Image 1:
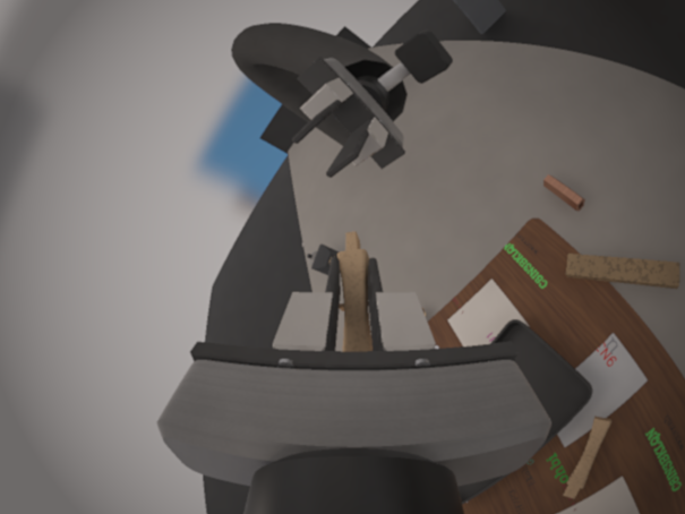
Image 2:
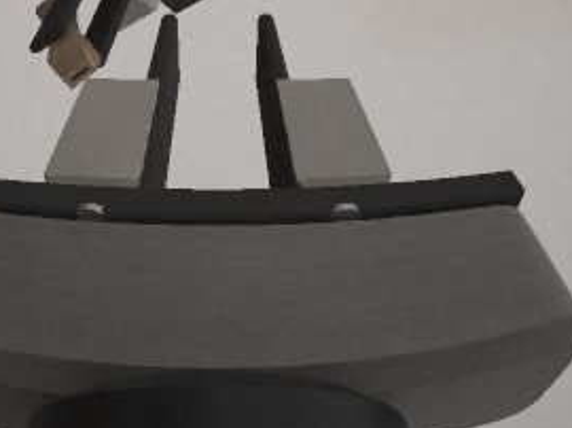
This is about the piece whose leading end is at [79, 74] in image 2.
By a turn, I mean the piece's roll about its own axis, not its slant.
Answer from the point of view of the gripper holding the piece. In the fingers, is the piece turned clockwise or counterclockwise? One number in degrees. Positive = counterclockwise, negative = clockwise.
12.3
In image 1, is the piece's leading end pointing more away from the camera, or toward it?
away
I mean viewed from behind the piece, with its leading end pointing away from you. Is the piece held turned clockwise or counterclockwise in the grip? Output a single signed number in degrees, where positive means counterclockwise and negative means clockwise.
12.3
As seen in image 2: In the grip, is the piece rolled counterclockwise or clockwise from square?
clockwise
